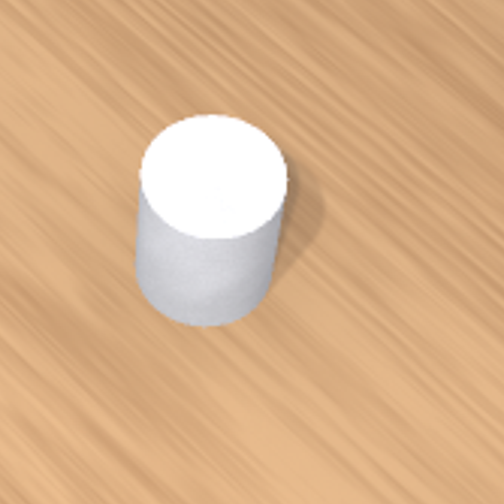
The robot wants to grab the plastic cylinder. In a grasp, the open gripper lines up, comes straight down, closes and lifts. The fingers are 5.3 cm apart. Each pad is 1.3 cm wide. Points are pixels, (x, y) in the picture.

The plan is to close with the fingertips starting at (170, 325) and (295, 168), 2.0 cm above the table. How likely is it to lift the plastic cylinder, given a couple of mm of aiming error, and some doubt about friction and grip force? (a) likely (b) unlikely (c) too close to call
a
